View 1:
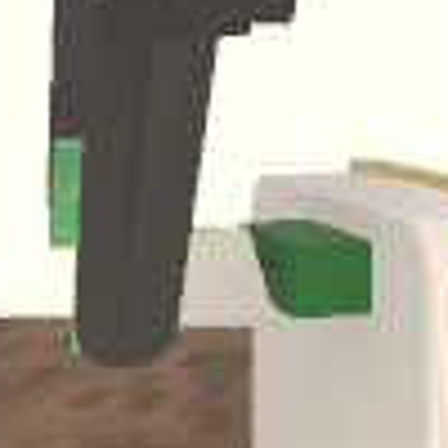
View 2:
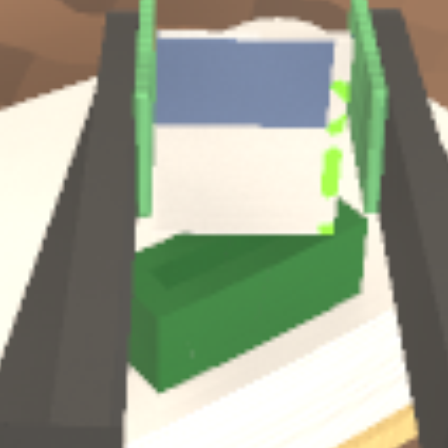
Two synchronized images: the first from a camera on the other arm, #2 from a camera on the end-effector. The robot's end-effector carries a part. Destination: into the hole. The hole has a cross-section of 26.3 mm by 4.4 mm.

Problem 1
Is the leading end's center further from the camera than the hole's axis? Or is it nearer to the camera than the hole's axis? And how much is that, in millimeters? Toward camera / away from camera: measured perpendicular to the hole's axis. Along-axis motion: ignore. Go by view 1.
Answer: 1.9 mm further
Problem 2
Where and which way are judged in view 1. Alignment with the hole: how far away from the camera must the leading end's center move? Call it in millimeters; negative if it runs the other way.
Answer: -1.9
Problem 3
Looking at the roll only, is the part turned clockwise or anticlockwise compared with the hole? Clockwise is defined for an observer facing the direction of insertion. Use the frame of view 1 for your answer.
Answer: clockwise
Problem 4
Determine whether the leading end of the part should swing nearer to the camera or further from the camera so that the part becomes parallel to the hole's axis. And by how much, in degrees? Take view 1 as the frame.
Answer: 1° nearer
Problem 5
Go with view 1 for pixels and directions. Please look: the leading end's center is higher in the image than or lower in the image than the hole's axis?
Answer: lower
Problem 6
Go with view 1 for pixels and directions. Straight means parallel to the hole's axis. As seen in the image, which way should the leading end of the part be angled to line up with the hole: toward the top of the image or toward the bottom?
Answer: top
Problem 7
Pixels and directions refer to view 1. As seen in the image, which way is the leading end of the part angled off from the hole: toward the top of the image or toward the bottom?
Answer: bottom
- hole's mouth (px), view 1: (265, 267)
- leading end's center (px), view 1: (260, 275)
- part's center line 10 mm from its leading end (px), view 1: (206, 275)
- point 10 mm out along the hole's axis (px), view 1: (210, 270)
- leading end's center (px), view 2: (242, 230)
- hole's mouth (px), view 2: (239, 243)
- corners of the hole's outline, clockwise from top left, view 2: (147, 270), (306, 199), (326, 215), (167, 289)
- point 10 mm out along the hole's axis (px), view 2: (241, 184)
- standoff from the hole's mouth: 0.4 mm
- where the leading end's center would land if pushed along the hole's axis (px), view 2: (242, 232)
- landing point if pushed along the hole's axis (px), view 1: (263, 275)
